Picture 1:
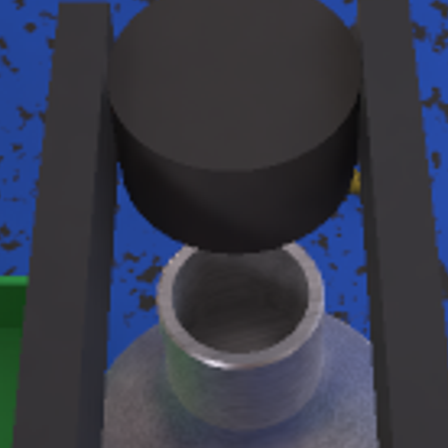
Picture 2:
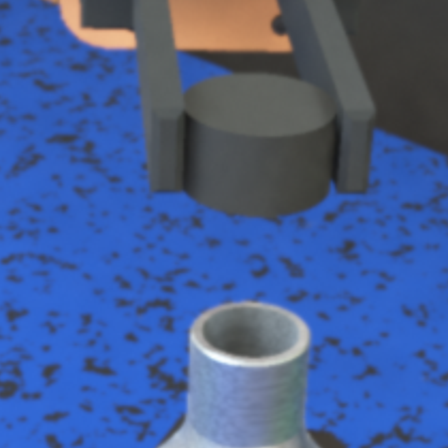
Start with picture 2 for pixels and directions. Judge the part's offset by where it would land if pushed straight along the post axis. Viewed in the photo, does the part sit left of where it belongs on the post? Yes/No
Yes

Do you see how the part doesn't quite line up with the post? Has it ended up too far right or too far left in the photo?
It's ended up too far left.

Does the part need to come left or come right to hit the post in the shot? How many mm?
Right, 0.8 mm
